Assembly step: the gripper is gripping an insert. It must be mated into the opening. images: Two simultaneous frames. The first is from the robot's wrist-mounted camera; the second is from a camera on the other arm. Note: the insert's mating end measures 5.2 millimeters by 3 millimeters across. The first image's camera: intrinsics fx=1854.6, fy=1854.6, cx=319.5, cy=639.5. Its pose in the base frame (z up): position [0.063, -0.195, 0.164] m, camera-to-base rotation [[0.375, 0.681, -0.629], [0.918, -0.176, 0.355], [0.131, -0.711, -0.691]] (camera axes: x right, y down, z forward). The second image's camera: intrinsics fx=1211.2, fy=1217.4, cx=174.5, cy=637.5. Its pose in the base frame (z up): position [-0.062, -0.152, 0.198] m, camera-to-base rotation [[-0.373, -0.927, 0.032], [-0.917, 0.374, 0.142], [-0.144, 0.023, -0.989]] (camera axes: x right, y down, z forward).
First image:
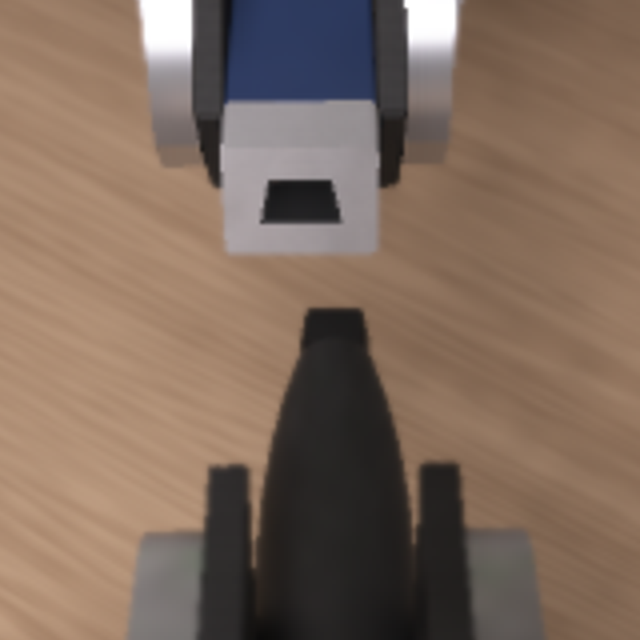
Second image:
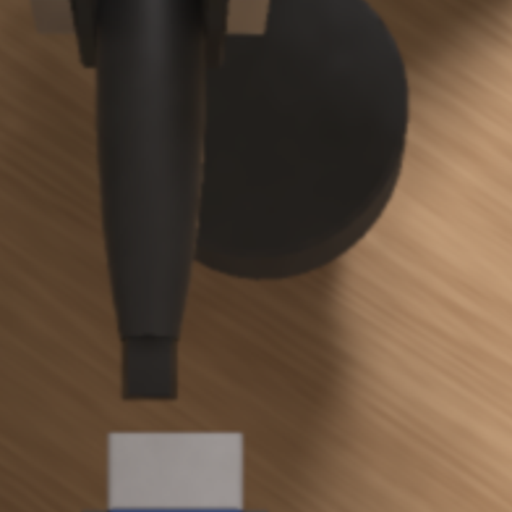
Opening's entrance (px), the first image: (300, 202)
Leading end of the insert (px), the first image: (334, 324)
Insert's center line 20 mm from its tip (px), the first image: (335, 496)
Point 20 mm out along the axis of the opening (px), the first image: (298, 375)
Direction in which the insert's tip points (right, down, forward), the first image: [0.00, -0.68, 0.73]
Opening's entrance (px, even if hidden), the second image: (175, 442)
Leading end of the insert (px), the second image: (149, 398)
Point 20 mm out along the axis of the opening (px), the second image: (175, 209)
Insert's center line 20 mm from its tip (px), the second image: (150, 176)
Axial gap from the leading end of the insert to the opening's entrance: 5 mm
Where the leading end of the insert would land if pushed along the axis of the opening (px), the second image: (149, 455)
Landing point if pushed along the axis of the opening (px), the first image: (334, 282)
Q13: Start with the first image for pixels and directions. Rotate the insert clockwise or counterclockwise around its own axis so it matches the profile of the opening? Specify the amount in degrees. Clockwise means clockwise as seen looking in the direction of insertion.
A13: 1° clockwise
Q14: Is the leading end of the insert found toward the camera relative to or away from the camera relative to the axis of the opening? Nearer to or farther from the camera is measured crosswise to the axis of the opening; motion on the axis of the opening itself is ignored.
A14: Away
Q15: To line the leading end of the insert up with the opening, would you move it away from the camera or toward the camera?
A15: Toward
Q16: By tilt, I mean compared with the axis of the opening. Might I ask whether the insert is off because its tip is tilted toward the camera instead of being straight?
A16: No
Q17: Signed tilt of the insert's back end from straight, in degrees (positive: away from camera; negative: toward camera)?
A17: -3°
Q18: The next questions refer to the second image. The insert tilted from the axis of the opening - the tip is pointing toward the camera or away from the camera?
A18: Away
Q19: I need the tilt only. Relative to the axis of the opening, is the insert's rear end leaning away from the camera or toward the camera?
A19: Toward
